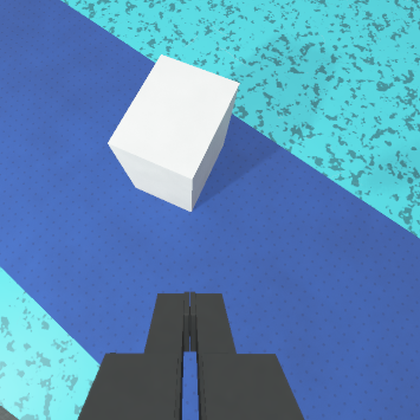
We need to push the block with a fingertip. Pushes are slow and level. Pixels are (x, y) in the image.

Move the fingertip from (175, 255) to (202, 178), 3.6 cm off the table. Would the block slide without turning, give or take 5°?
No
